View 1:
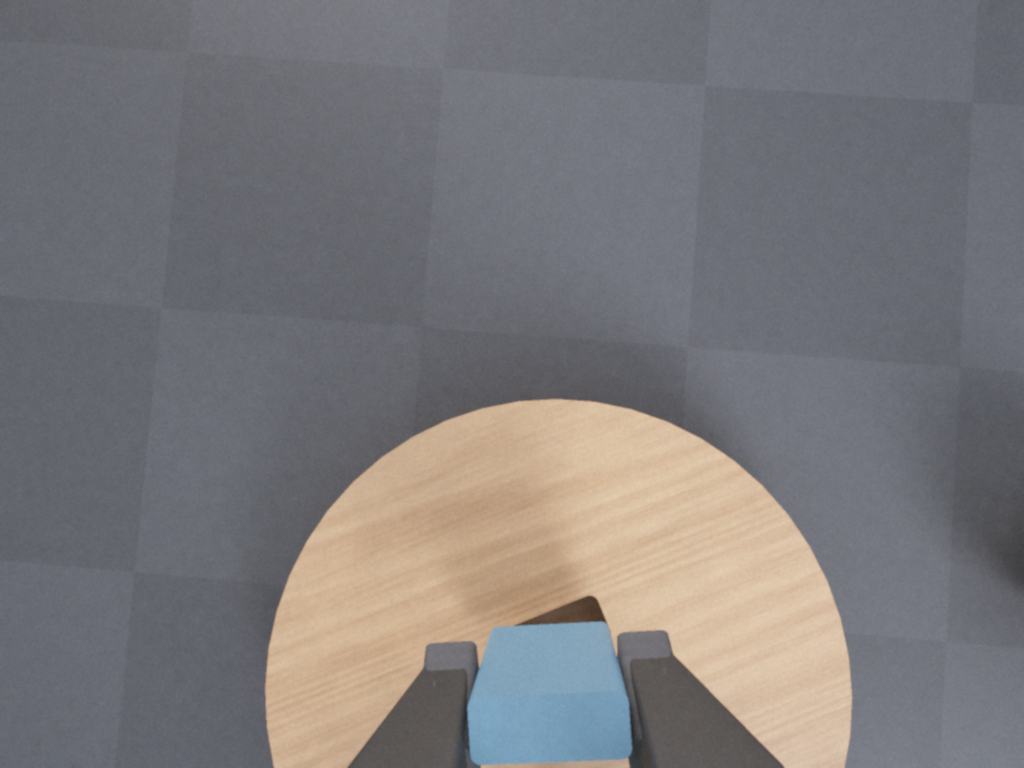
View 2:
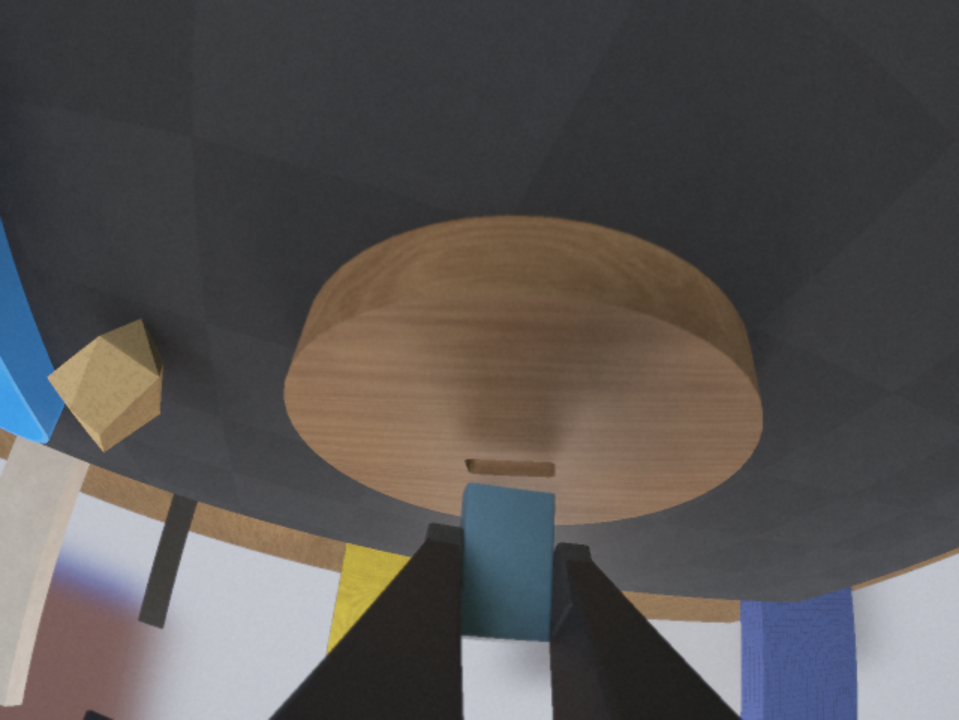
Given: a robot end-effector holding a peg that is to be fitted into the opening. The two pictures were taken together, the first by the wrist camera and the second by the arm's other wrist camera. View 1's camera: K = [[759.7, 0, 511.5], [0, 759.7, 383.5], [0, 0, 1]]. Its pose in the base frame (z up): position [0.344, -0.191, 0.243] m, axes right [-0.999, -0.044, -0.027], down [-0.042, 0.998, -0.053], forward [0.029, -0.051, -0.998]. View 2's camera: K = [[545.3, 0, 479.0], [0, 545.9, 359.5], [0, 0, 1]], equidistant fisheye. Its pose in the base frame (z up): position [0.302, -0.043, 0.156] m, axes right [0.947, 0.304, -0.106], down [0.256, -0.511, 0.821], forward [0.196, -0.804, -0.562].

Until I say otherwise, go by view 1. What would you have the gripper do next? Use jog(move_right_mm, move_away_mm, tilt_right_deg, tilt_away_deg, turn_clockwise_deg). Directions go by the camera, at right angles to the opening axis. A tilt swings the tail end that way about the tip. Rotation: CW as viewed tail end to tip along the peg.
jog(0.1, -0.1, 2, 0, -19)

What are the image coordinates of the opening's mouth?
[550, 638]

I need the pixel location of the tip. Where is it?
[550, 649]

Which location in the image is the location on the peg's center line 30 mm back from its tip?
[549, 718]

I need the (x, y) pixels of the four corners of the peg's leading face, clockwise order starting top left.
[489, 627], [608, 621], [612, 671], [492, 677]

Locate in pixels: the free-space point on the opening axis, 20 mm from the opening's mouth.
[553, 675]

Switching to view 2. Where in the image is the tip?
[508, 494]

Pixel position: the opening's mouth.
[510, 468]

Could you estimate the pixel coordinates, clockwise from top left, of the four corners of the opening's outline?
[463, 458], [555, 462], [555, 477], [469, 473]

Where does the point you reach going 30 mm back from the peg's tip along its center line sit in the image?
[500, 625]

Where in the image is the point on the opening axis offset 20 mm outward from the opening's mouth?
[502, 551]

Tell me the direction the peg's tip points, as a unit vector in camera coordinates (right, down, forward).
[0.08, -0.83, 0.56]

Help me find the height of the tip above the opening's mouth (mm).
6.4 mm

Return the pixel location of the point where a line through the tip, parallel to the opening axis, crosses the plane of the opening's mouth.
[510, 468]

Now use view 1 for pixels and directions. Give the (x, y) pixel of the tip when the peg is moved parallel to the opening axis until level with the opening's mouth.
[549, 638]

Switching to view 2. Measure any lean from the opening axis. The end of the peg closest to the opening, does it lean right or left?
It leans left.

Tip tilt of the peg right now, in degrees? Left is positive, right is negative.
+2°
